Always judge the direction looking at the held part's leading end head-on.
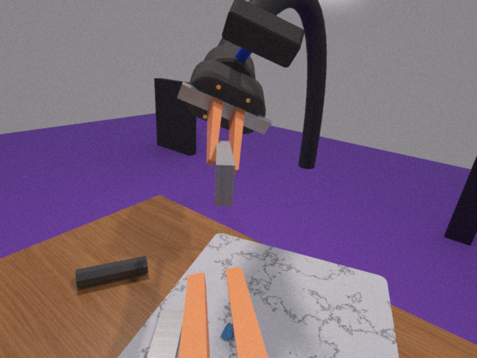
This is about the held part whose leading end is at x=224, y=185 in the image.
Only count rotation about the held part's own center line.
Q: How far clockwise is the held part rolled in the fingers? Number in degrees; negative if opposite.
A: -19.9
